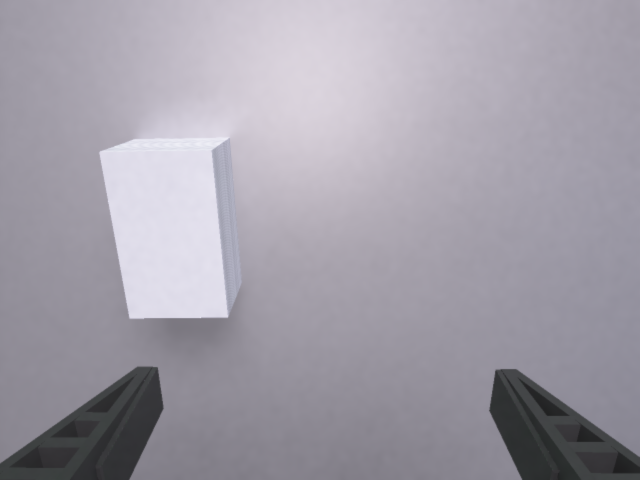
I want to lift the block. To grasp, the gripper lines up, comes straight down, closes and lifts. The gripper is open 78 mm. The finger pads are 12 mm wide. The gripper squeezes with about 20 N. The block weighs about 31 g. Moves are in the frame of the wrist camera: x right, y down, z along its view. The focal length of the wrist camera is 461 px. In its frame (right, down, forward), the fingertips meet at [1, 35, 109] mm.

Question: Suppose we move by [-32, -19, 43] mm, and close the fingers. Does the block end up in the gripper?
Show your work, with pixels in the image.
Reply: Open fingertips: [110, 289] and [345, 290]
Their height above the table: 6 mm
Way in: clear.
The fingers overlap it by 17 mm from their tips.
Width at the pads: 29 mm
Once gripped, the pads press on it about 5° from head-on.
Weight: about 31 g
Center of mass: [180, 226], 23 mm horizontally from the middle of where it's gripped
The pads can hold that.
Answer: Yes

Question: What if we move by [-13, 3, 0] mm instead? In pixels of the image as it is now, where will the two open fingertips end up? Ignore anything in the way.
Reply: [108, 399] and [438, 401]
